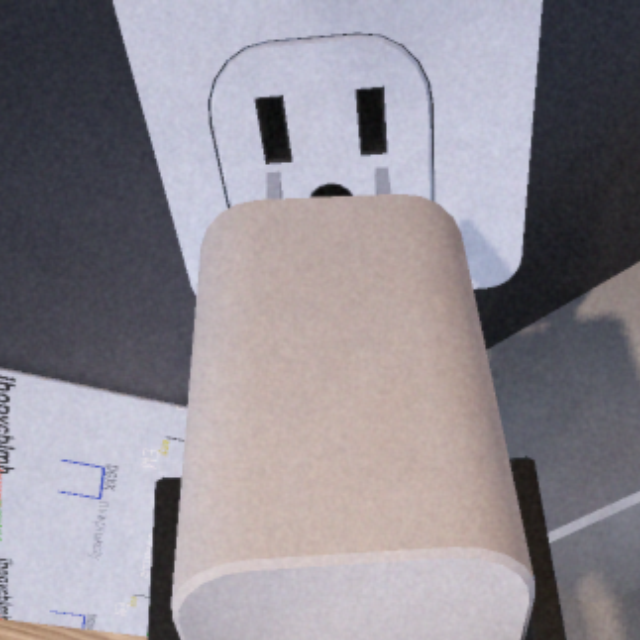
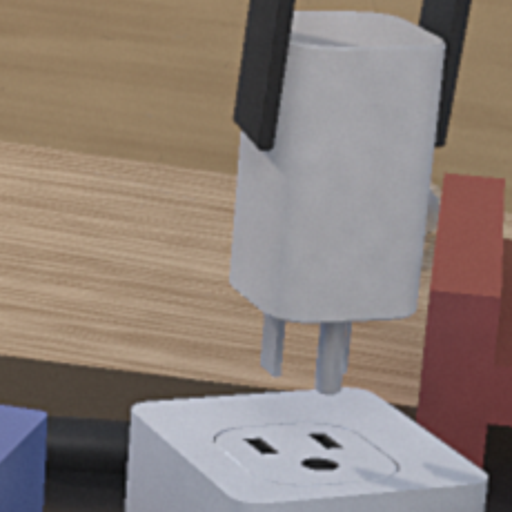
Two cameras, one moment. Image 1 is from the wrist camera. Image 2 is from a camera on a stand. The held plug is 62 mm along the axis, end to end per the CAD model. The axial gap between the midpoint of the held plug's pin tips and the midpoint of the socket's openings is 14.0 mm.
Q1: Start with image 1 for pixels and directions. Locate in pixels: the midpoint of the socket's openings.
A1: (327, 165)

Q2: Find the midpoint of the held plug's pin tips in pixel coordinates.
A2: (331, 232)

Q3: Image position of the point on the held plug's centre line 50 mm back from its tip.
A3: (351, 544)

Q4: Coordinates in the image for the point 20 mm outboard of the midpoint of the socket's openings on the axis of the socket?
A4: (332, 252)

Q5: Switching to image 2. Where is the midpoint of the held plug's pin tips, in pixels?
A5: (314, 380)

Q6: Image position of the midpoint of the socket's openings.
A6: (305, 453)

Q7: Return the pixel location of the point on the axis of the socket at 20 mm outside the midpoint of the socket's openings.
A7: (314, 346)

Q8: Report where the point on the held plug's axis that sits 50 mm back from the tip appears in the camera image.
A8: (340, 100)

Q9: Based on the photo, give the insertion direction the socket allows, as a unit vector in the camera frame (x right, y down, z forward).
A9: [-0.07, 0.93, 0.35]

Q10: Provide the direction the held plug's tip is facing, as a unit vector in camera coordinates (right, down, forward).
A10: [-0.08, 0.93, 0.36]

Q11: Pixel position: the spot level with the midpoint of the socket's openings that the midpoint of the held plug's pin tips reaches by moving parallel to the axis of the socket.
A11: (308, 455)

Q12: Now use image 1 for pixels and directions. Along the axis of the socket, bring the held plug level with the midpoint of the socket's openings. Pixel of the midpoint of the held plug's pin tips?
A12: (327, 173)

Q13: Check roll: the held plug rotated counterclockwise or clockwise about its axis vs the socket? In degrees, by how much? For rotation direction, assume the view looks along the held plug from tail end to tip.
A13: clockwise, 3°

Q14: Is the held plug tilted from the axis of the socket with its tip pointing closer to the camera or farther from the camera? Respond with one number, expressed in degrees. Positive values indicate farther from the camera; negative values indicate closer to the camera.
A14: -1

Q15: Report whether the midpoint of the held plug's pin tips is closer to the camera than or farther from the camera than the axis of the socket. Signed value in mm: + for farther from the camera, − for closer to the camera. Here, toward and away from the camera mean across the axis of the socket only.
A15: 1.1

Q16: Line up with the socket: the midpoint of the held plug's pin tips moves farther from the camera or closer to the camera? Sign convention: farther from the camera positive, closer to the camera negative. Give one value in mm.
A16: -1.1
